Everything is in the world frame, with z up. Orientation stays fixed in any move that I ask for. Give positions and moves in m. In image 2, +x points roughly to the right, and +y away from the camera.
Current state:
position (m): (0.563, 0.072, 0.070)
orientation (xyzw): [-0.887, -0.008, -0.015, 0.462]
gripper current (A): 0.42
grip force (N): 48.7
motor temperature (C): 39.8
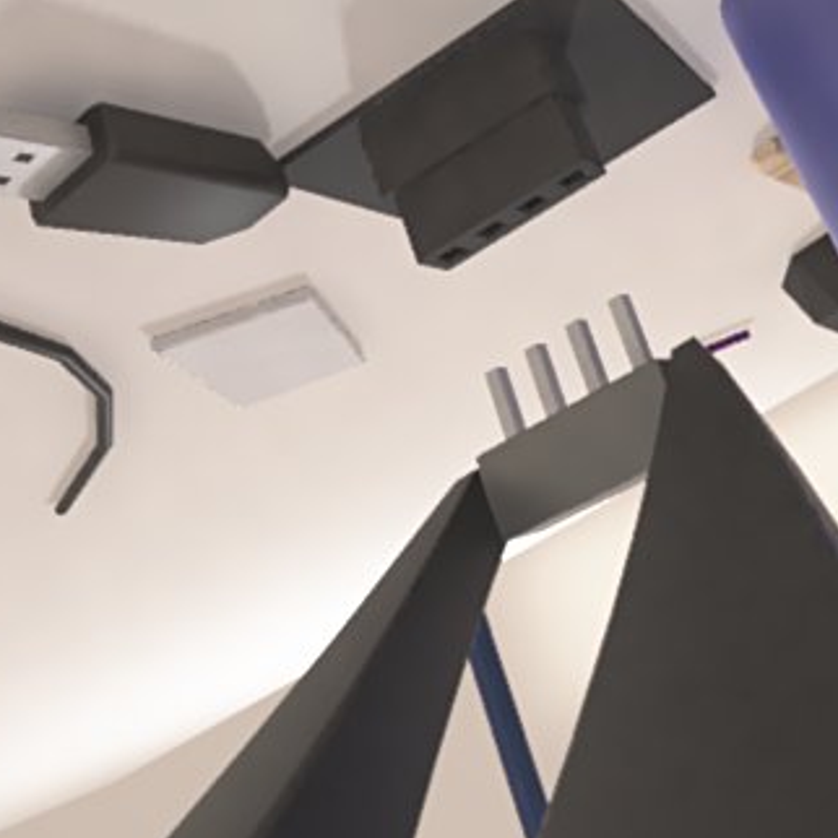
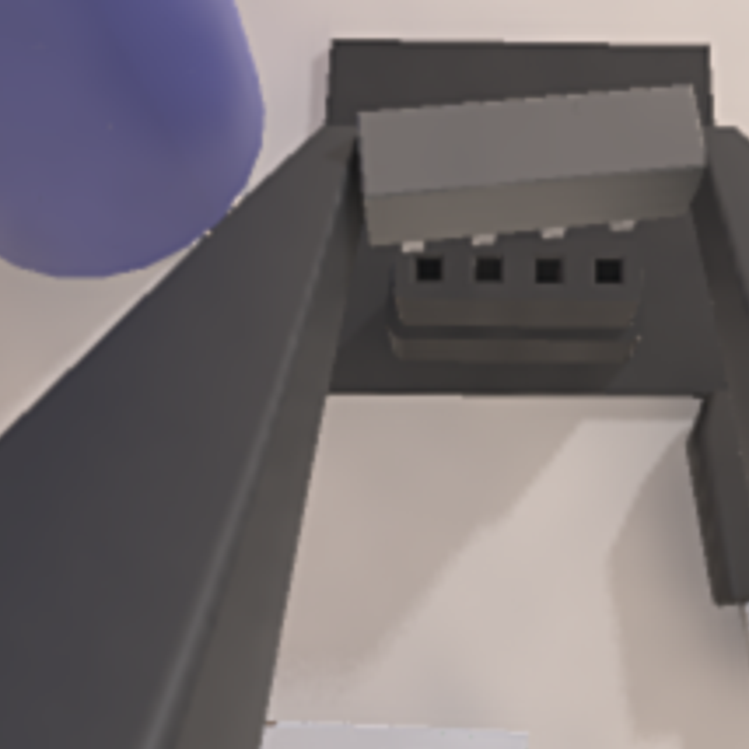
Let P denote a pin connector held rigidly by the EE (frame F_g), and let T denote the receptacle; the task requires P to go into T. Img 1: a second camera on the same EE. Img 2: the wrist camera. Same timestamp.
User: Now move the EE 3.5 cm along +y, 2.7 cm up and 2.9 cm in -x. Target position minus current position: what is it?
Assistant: (-0.029, 0.035, 0.027)
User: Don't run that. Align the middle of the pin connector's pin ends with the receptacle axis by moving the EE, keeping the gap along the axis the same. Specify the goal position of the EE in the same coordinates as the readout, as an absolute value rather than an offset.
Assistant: (0.564, 0.075, 0.070)
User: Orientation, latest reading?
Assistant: [-0.887, -0.008, -0.015, 0.462]
